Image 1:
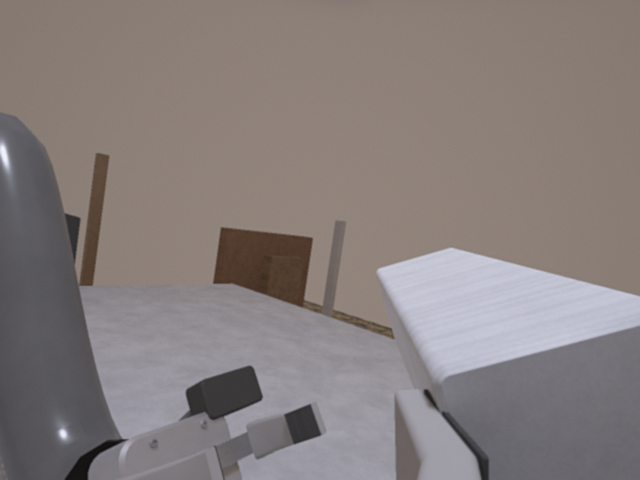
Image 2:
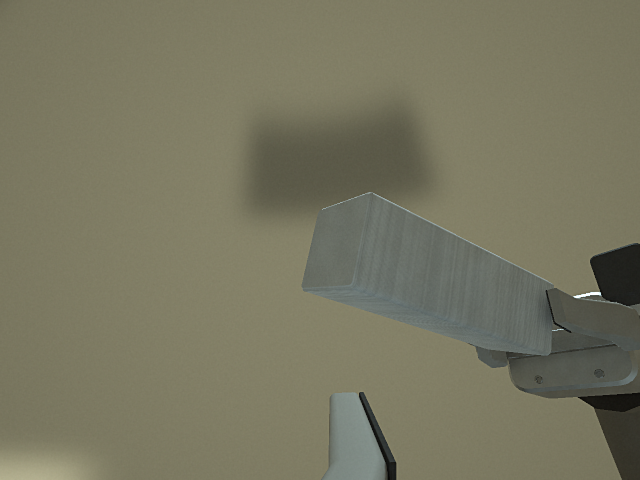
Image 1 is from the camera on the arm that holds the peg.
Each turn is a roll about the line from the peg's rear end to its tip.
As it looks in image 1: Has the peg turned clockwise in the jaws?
no

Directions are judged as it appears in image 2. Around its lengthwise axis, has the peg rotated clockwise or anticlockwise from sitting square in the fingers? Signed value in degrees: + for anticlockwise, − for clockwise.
-16

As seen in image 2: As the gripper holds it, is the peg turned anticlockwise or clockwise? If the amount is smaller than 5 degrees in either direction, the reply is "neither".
clockwise

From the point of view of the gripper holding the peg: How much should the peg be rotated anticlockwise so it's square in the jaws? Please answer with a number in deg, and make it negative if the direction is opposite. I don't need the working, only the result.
-16
